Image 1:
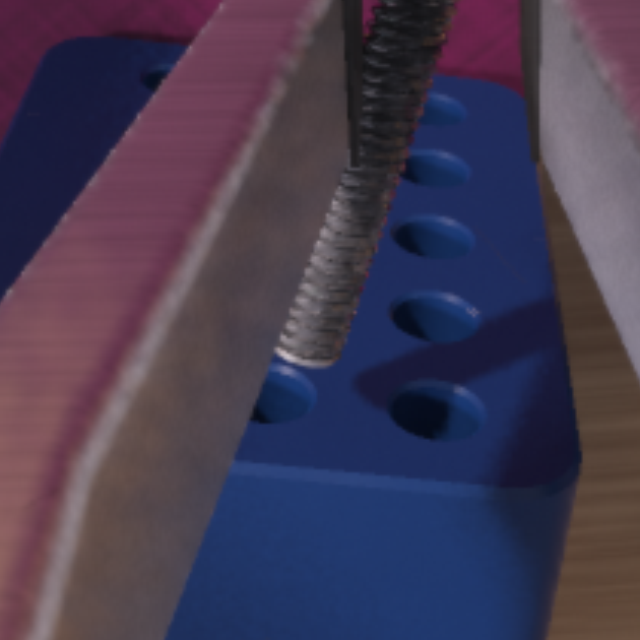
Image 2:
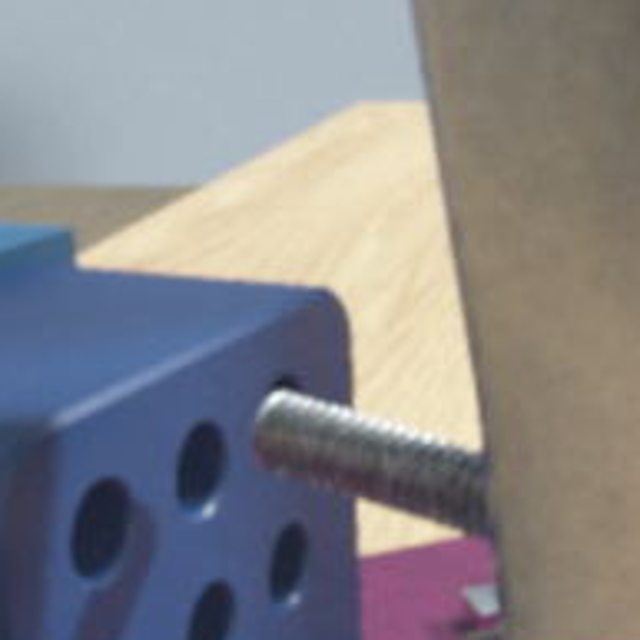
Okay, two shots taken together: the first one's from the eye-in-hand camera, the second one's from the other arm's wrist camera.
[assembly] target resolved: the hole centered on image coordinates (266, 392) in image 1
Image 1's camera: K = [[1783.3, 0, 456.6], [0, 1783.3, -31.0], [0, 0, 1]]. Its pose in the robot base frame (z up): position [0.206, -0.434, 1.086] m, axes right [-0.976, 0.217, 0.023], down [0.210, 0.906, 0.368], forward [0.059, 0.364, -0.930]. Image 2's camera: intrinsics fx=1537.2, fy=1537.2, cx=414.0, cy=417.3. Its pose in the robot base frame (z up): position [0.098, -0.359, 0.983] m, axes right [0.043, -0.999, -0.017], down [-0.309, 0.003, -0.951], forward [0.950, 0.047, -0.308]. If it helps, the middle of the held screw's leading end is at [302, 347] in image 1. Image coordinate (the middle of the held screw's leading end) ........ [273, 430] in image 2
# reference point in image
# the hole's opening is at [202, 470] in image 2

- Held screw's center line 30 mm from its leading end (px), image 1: [392, 74]
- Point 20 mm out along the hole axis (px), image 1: [285, 225]
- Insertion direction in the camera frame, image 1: [-0.14, 0.92, 0.36]
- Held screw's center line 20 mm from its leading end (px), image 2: [446, 484]
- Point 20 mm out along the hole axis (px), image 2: [379, 494]
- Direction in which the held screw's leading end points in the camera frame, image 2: [-0.84, -0.24, 0.49]
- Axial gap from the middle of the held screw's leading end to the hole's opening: 10.2 mm
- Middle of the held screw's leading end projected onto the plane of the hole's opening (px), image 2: [182, 419]
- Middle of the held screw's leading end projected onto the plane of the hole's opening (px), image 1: [291, 433]

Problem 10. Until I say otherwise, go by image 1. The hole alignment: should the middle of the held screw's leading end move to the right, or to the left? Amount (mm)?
Left, 3.1 mm

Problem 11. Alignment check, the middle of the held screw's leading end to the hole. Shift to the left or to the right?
Left

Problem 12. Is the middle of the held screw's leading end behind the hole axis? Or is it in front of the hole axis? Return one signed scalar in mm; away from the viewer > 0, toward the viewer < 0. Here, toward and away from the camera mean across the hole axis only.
-6.5

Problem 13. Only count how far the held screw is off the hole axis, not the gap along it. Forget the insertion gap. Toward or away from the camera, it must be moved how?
Away from the camera

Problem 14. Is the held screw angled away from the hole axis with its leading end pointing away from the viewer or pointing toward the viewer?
Toward

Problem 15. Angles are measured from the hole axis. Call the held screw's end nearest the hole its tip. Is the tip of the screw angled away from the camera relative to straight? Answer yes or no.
no

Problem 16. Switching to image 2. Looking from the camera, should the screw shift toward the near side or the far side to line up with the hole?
Far side

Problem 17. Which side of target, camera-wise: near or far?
Near.
